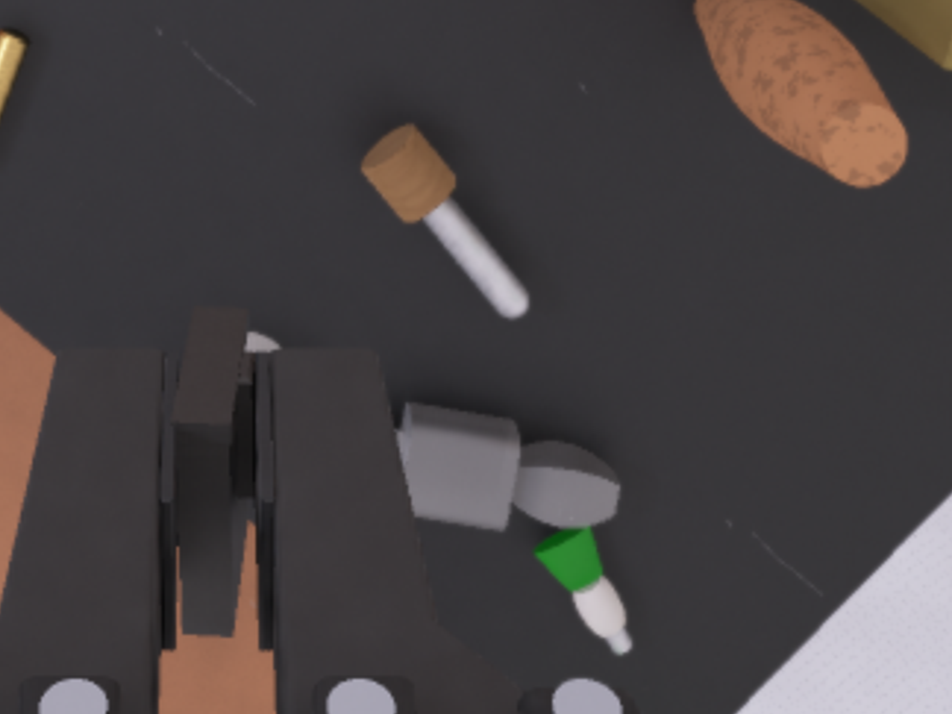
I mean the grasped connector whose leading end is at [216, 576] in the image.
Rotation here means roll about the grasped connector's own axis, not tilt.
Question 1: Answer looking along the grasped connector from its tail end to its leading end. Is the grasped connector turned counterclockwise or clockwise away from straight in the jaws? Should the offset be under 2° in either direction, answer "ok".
clockwise
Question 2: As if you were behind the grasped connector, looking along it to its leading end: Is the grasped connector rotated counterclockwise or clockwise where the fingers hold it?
clockwise
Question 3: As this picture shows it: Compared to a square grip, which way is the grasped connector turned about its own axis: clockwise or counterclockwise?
clockwise
